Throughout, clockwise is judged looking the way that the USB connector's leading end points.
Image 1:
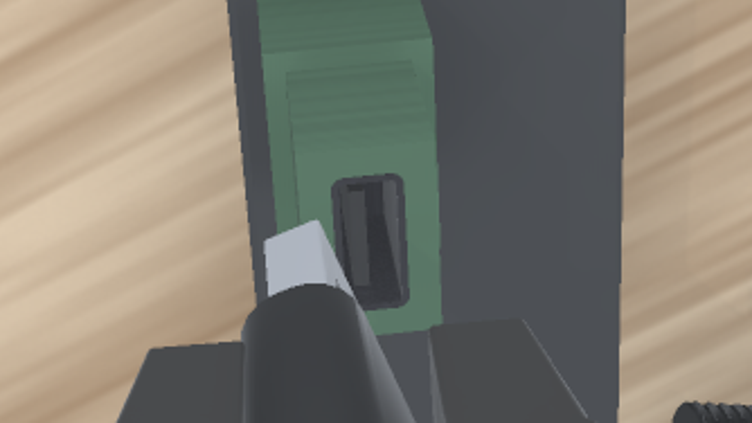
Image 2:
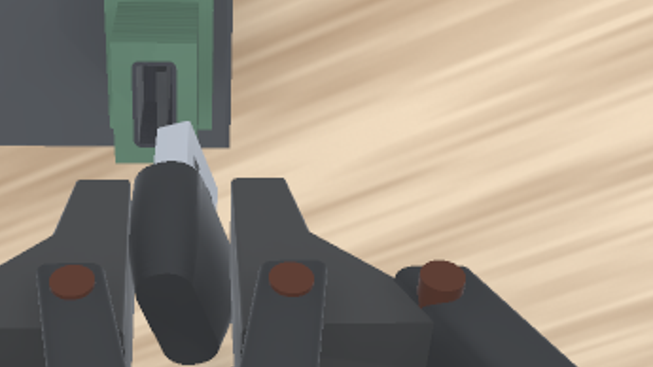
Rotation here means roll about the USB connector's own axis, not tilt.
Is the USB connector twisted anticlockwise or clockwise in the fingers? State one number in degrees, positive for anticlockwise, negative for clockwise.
18.4
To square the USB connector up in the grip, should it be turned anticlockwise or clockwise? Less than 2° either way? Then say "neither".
Clockwise
